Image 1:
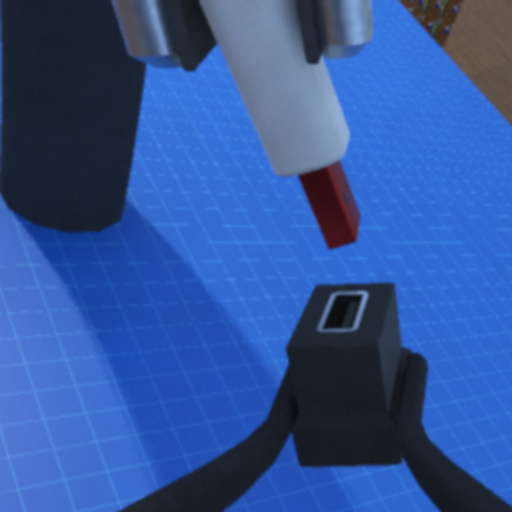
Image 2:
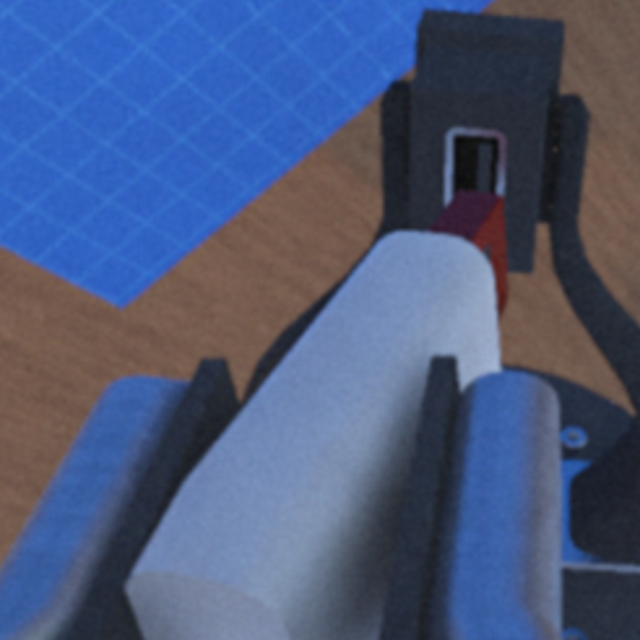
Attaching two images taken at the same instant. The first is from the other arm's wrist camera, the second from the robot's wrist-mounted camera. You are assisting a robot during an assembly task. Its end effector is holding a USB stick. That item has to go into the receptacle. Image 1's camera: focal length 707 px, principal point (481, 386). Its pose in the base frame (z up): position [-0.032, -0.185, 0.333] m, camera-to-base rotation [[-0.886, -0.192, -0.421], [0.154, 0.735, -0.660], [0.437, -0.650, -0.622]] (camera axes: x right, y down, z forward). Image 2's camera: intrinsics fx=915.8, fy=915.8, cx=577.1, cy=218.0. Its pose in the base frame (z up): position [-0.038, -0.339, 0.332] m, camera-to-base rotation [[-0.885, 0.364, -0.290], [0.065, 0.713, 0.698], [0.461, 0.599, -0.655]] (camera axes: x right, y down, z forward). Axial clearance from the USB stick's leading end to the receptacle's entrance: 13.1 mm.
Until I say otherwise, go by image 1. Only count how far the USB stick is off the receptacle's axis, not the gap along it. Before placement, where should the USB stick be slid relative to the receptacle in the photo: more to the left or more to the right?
It should be slid more to the left.

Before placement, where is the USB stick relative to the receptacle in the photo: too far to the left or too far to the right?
It's too far to the right.

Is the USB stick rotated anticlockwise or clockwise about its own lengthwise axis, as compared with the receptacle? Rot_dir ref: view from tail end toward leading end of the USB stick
anticlockwise

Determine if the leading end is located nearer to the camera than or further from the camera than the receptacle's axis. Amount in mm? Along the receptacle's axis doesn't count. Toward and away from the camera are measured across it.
0.2 mm further

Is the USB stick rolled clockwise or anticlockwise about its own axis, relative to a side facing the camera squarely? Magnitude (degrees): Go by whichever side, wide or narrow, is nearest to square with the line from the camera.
11° clockwise

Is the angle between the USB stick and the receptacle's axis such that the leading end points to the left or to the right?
right
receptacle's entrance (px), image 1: (343, 311)
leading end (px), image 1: (345, 232)
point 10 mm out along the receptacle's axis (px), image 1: (334, 253)
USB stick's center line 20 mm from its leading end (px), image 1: (292, 99)
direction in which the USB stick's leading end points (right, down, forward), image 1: [0.26, 0.80, 0.54]
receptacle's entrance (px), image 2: (474, 187)
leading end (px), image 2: (484, 246)
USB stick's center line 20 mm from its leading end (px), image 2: (404, 378)
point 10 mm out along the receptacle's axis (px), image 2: (465, 235)
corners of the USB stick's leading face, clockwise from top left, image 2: (456, 188), (503, 192), (510, 302), (466, 296)
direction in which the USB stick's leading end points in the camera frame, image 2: [0.22, -0.47, 0.85]
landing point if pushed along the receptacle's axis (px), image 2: (494, 183)
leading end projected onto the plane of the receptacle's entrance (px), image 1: (357, 308)

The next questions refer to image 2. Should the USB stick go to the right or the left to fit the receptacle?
It should go to the left.

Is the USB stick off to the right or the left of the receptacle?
It's off to the right.

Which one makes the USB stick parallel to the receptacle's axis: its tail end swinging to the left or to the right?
right

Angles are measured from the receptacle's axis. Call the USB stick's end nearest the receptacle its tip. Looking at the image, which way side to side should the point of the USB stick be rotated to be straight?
Left
